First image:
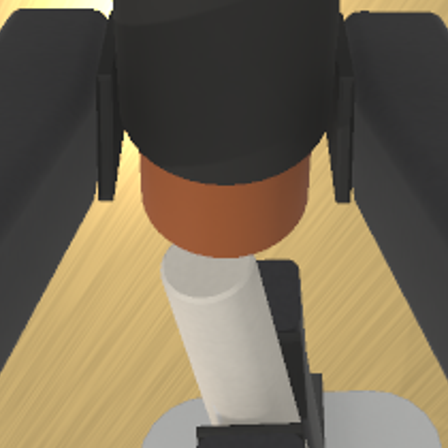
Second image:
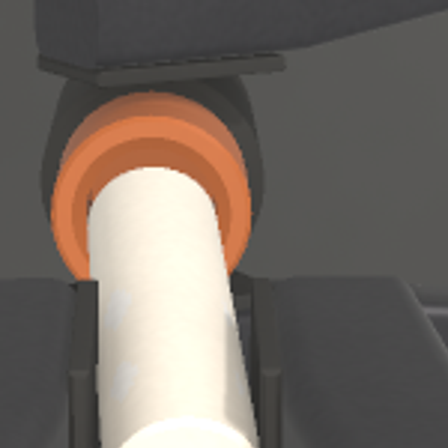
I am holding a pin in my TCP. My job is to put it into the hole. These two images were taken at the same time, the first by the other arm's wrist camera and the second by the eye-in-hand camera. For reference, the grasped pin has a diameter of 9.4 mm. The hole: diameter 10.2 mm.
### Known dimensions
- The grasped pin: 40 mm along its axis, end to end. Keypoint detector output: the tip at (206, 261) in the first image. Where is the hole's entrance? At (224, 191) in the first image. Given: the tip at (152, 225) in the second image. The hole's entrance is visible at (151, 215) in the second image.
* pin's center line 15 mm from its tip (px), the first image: (233, 348)
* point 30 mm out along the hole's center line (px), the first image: (223, 360)
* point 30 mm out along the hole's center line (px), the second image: (148, 312)
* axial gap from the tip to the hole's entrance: 11.3 mm
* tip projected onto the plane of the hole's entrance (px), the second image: (153, 193)
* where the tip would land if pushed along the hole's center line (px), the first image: (206, 192)
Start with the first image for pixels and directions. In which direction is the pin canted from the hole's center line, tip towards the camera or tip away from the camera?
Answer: away
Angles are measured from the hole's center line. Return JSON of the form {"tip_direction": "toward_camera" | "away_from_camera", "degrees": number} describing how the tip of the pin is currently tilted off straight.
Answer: {"tip_direction": "away_from_camera", "degrees": 3}
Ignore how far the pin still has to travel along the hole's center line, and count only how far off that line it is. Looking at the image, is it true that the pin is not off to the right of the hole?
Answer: Yes
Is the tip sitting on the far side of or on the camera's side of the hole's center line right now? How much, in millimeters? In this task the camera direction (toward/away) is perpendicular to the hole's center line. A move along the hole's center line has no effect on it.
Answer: 0.1 mm to the camera's side
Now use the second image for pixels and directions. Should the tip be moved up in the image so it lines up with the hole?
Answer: no
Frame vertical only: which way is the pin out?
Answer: Toward the top
